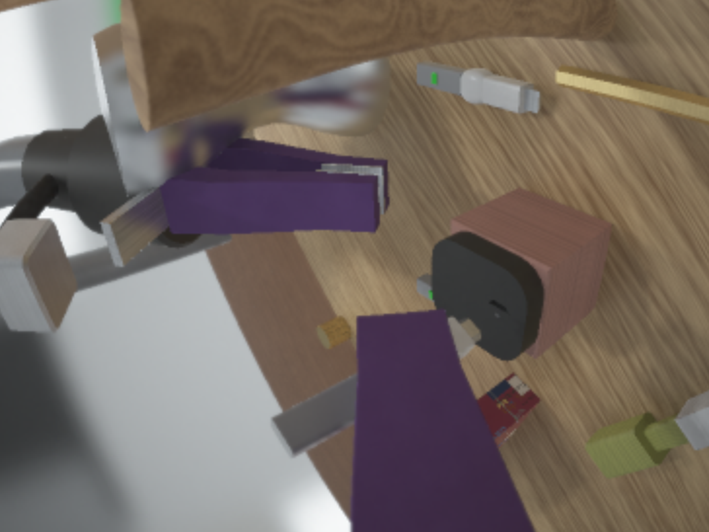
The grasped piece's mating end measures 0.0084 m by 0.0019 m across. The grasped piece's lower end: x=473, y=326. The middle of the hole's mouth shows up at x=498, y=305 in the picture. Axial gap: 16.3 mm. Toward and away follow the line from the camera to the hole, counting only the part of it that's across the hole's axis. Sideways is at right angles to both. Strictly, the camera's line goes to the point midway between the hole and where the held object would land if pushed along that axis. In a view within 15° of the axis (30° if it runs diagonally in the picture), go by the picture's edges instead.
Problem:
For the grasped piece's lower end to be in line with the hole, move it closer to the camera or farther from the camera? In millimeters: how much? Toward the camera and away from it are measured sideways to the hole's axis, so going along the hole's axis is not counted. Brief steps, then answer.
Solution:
Tip at x=473, y=326, hole at x=498, y=305
Gap along the axis ≈ 16.3 mm
Pushed straight in, it lands at x=508, y=303
Its miss has a component of 9.5 px closer to the camera
Scale that way ≈ 1.94 px/mm
Offset = 9.5 / 1.94 = 4.9 mm
Answer: farther, 4.9 mm
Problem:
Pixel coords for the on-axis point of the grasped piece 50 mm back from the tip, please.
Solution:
x=333, y=410
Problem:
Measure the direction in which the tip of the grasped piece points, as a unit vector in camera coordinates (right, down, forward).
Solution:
[0.78, -0.28, 0.56]
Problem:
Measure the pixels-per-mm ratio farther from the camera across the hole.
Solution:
1.9
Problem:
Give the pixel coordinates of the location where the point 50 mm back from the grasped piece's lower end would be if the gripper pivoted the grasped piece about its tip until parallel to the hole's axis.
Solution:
x=333, y=410
